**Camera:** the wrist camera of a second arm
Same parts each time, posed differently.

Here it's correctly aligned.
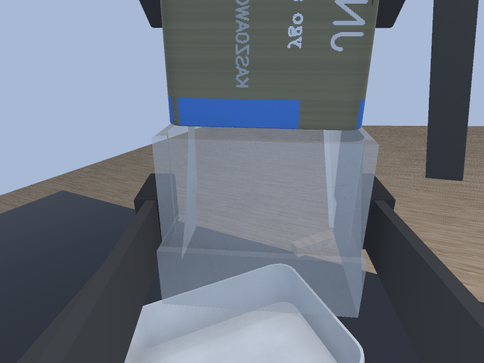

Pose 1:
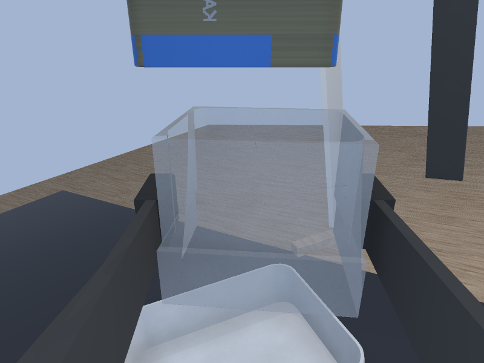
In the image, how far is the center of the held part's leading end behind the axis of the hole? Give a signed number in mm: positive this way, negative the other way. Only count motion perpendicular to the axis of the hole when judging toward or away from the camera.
1
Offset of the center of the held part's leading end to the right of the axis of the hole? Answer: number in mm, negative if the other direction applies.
-9
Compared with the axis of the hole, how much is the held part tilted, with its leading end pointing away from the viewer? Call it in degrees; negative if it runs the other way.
0
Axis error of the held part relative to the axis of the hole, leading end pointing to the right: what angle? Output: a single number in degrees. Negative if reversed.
0
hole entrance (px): (265, 121)

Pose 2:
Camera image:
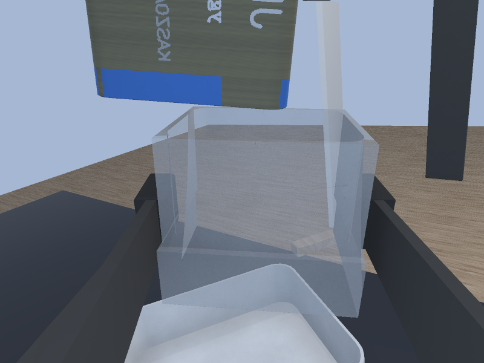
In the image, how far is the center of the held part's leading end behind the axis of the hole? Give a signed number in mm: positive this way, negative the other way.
3
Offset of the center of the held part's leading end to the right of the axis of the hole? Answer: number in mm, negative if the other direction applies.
-20
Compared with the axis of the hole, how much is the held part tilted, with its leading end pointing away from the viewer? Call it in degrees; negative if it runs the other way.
3
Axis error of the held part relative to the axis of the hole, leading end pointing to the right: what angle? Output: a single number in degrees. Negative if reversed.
-3
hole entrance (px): (265, 121)

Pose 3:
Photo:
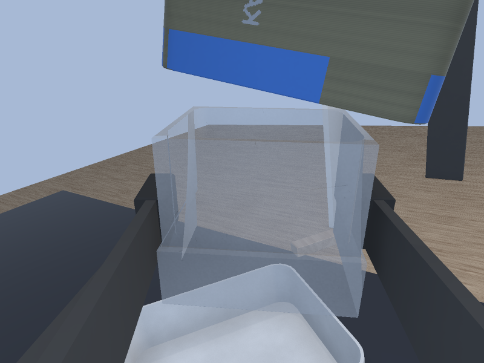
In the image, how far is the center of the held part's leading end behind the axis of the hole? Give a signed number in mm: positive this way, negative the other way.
-27
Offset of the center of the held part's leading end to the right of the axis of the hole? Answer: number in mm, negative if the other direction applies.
10
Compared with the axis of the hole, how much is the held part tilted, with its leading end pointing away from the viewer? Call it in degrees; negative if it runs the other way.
1
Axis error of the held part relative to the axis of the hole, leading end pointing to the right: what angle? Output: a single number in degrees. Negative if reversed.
-8
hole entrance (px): (265, 121)
